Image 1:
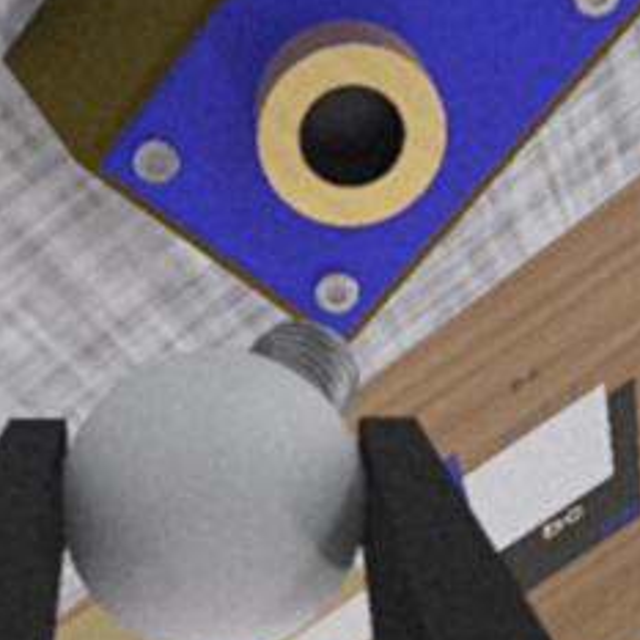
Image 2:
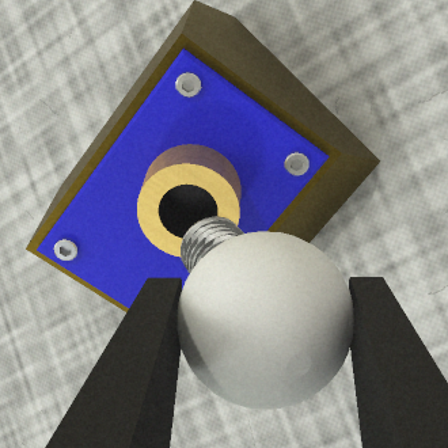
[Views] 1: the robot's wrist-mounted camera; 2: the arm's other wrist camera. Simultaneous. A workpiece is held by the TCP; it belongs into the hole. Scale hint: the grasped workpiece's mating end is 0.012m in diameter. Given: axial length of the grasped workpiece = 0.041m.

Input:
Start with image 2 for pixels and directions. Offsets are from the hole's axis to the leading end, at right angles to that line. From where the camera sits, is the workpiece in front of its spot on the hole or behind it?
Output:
in front
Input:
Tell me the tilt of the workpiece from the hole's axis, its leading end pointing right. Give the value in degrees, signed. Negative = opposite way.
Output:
-20
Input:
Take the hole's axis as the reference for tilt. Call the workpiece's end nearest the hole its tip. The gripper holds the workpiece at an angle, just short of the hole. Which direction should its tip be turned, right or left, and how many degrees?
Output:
Right, 20 degrees
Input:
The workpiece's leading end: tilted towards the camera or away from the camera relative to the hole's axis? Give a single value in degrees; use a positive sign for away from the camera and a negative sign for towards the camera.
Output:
4
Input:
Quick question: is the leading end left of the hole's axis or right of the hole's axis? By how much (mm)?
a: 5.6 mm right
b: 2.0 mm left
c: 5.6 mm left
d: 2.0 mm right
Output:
a
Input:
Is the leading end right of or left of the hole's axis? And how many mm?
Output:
right, 5.6 mm
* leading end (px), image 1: (305, 370)
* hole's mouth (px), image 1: (351, 137)
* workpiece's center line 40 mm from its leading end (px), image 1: (158, 577)
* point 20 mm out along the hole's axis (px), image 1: (366, 190)
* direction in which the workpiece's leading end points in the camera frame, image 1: [0.34, -0.41, 0.85]
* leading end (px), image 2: (211, 246)
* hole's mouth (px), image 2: (188, 212)
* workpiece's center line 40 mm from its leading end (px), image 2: (297, 362)
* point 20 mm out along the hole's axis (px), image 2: (180, 251)
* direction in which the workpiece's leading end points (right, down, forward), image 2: [-0.36, -0.40, 0.84]
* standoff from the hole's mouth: 42.1 mm
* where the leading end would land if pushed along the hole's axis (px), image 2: (221, 162)
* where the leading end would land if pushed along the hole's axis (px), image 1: (287, 226)
